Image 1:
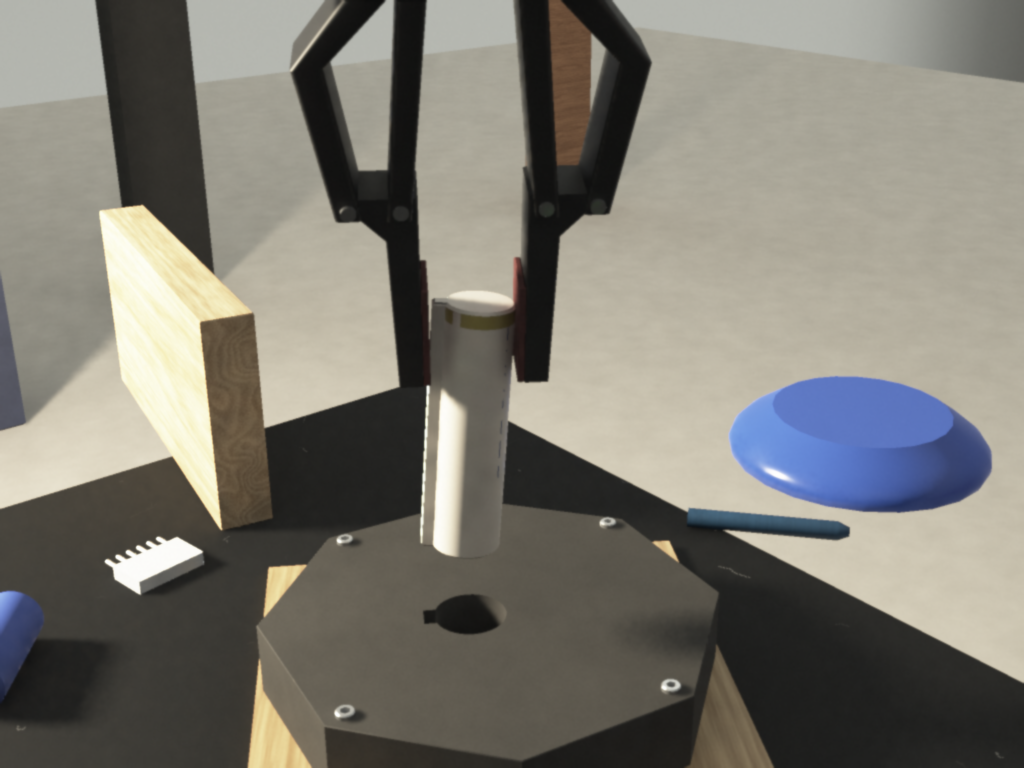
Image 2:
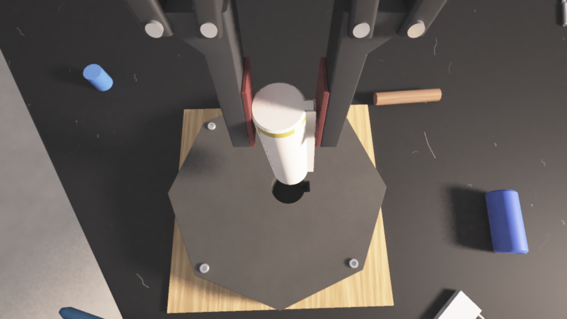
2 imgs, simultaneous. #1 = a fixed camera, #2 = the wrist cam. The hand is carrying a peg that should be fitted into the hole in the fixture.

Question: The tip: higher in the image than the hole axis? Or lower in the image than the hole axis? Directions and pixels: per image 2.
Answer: higher

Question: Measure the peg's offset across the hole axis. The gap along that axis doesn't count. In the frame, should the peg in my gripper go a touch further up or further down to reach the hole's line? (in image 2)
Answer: down

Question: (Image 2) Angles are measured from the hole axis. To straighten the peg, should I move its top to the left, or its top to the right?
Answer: Top to the right

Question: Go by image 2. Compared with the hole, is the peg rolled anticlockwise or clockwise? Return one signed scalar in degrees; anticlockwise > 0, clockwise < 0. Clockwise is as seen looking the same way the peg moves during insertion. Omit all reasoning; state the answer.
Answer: -2
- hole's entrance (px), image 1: (470, 613)
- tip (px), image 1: (465, 543)
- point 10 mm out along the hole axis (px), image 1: (469, 589)
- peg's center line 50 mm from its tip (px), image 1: (473, 408)
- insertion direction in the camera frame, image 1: [0.01, 0.92, 0.39]
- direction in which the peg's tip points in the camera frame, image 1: [-0.07, 0.92, 0.38]
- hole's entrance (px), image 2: (288, 186)
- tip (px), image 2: (290, 168)
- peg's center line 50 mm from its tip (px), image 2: (284, 140)
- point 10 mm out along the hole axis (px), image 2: (288, 183)
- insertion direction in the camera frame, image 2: [0.00, 0.32, 0.95]
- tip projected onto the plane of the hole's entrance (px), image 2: (289, 180)
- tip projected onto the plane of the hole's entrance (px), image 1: (467, 622)

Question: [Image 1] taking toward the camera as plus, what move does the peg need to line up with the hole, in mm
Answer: -5.2 mm

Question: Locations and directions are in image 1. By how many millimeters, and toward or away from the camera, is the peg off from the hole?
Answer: 5.2 mm toward the camera.
